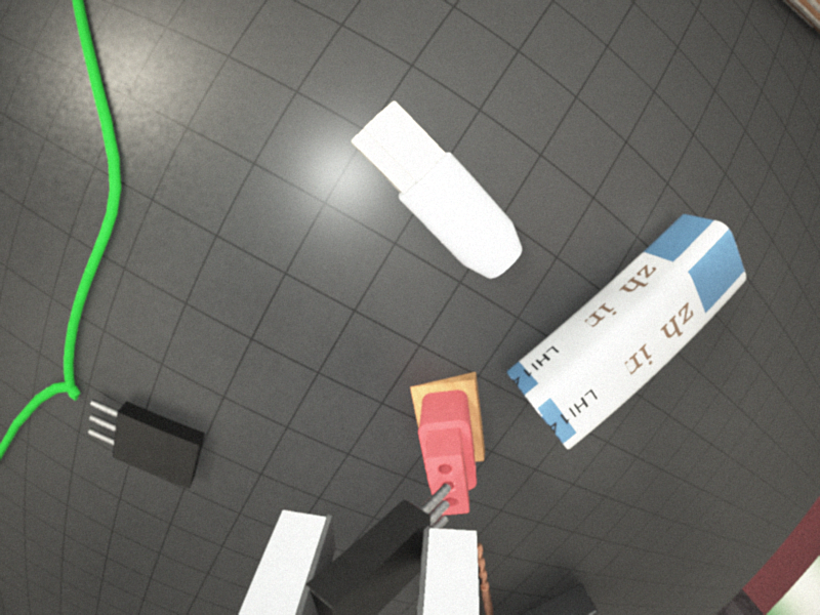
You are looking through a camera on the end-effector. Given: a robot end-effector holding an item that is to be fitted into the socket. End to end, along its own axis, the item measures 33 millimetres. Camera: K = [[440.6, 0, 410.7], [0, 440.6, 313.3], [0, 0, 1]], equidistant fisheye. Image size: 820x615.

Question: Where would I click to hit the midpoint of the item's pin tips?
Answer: x=445, y=503
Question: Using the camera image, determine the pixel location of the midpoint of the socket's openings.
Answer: x=448, y=487
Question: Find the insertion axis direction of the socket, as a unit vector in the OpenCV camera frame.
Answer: [0.08, -0.35, 0.93]
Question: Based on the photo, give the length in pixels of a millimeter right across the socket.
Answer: 4.5
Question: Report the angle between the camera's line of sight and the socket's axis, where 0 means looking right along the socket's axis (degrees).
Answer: 43 deg
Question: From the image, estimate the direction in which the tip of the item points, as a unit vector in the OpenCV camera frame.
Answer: [0.63, -0.35, 0.70]
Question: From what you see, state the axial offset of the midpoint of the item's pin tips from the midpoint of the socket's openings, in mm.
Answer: 9.0 mm
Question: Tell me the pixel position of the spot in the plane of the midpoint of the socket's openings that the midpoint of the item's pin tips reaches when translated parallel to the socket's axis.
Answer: x=446, y=474
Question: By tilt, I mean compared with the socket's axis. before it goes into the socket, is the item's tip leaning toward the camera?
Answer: yes
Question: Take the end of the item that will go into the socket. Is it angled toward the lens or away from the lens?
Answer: Toward the lens
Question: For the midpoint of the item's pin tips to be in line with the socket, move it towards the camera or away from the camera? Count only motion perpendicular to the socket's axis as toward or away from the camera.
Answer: away
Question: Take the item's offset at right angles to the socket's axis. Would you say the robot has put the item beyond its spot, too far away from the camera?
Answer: No
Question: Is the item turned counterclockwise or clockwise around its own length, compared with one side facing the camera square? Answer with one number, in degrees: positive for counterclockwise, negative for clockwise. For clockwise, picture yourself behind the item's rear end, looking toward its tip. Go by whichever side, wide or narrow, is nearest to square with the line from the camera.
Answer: 23
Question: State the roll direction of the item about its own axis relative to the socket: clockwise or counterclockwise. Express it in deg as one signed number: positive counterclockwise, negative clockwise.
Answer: -12
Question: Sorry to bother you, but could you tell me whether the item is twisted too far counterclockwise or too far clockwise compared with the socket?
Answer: Clockwise
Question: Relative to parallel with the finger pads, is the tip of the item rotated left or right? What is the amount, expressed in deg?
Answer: right, 34 deg
